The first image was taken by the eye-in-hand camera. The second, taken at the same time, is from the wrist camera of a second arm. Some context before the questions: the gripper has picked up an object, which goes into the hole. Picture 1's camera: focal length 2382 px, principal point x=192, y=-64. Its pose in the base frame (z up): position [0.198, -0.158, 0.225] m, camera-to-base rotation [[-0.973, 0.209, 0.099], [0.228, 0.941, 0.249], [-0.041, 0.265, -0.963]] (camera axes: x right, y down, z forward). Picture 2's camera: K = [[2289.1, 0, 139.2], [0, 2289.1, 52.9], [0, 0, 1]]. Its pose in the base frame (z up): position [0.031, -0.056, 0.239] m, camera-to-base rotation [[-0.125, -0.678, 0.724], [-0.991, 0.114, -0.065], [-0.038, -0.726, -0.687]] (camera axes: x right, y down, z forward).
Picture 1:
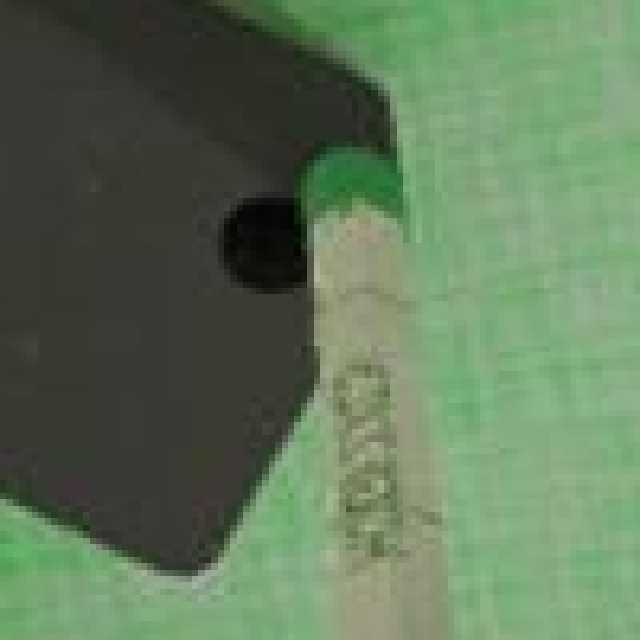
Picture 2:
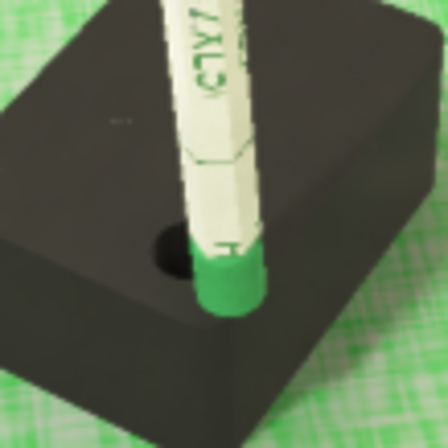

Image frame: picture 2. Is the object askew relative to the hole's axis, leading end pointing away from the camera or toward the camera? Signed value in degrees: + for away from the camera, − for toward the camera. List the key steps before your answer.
If it were straight, the object would be seen about 41° from end-on
It's seen about 40° from end-on
Its back end leans 41 - 40 = 1° toward the camera, so its leading end points away from the camera
So: +1

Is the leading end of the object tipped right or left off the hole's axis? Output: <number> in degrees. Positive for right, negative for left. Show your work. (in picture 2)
Leading end at x=231, y=294
30 mm back along its center line: x=214, y=121
If it were straight, that would be at x=228, y=119
The difference has a component of 14.7 px left
At about 8.98 px/mm, that's 14.7 / 8.98 = 1.6 mm
Its back end leans asin(1.6 / 30) = 3° that way, so its leading end points right
So: +3

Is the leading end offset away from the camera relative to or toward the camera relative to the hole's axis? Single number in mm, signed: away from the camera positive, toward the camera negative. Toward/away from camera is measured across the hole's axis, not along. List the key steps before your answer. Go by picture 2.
Picture 2: leading end at x=231, y=294, hole at x=189, y=250
Picture 1: leading end at x=351, y=187, hole at x=271, y=245
Let g be the gap along the axis, d the offset away from picture 2's camera, and s the offset to the right in picture 2
s ≈ 5.0 mm
In picture 2 it looks -5.5 mm out along the axis: 0.66 g + 0.75 d - 0.01 s = -5.5
In picture 1 it looks 6.9 mm across the axis (right is positive): -0.99 d - 0.11 s = 6.9
Solving: g = 0.3 mm, d = -7.5 mm
So: -7.5

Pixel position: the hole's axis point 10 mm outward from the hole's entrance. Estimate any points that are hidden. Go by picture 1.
x=270, y=290

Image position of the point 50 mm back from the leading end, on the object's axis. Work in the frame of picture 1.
x=380, y=491

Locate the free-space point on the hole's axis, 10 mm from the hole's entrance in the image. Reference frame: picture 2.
x=187, y=195

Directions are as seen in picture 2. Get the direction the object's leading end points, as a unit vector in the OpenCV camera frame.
[0.09, 0.72, 0.69]

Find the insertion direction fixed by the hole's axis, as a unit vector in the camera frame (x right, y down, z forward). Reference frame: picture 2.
[0.04, 0.73, 0.69]

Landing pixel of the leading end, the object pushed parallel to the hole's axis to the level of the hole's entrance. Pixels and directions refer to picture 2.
x=231, y=296

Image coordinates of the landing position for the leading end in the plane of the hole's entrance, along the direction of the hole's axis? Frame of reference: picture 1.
x=351, y=186

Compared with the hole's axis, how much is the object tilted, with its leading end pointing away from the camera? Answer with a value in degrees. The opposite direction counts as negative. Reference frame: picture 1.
-3

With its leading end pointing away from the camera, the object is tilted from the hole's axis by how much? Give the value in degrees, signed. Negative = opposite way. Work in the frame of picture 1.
-3
